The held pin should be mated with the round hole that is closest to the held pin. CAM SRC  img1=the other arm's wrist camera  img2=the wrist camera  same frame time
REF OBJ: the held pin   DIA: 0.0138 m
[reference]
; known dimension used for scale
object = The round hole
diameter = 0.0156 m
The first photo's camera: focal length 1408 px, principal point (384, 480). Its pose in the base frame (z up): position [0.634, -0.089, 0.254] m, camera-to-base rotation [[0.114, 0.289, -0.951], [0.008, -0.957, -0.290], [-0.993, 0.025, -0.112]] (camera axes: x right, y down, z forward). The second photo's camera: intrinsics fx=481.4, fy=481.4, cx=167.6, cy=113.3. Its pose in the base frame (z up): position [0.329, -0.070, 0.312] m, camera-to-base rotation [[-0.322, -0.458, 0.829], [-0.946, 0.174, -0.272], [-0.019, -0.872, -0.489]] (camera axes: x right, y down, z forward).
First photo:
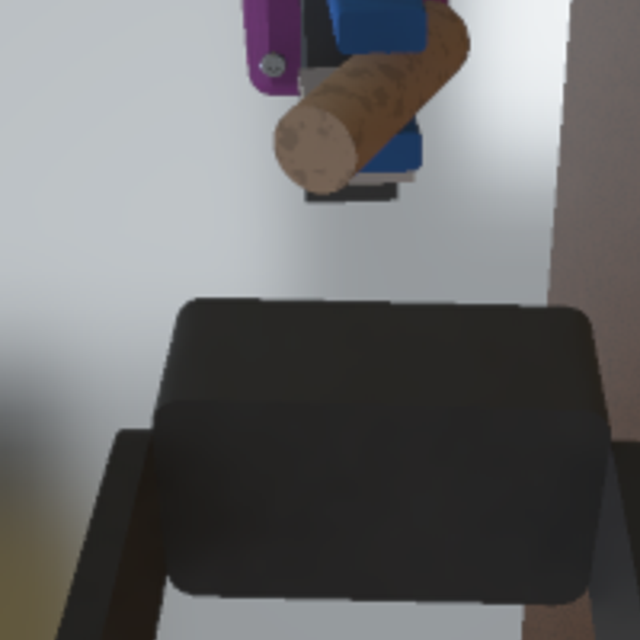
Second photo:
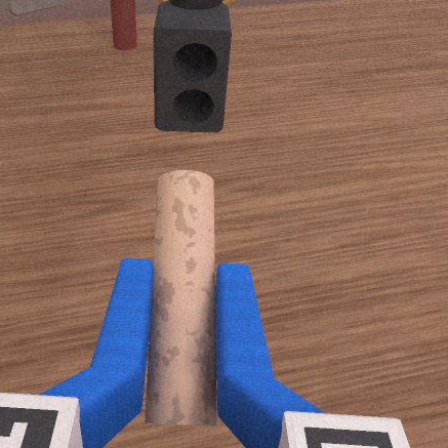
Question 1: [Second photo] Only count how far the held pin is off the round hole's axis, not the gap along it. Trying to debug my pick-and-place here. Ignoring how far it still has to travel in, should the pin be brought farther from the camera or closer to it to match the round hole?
Farther
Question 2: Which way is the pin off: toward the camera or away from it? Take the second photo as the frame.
Toward the camera, 2.3 mm.
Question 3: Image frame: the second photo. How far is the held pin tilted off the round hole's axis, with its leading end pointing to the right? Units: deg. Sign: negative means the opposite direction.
-1
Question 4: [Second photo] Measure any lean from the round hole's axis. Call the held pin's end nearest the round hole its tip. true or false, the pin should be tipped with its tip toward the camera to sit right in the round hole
false
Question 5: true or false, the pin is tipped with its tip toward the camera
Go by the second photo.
true
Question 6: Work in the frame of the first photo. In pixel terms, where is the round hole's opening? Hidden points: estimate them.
(305, 404)
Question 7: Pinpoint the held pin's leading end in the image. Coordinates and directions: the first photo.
(314, 150)
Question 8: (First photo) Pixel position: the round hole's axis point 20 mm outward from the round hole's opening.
(314, 311)
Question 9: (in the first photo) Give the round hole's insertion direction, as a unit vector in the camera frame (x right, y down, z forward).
[-0.02, 0.63, -0.78]
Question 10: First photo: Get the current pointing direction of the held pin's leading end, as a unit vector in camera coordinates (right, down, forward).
[-0.38, 0.56, -0.73]
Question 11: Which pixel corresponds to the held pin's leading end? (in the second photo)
(185, 182)
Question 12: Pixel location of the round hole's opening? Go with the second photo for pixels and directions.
(195, 62)
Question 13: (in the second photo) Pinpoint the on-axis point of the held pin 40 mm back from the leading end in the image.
(181, 365)
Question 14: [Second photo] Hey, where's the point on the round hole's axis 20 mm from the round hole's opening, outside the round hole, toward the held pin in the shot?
(194, 94)
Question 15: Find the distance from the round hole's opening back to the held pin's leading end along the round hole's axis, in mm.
62.3 mm
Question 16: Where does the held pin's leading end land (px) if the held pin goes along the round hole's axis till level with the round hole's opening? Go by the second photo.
(190, 56)
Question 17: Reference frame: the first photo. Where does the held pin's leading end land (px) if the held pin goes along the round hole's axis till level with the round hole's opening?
(285, 391)
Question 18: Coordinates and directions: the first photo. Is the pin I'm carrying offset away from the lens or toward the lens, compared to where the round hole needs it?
It's offset toward the lens.
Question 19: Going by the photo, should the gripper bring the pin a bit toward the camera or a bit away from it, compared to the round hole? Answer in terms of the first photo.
A bit away from the camera, 1.4 mm.
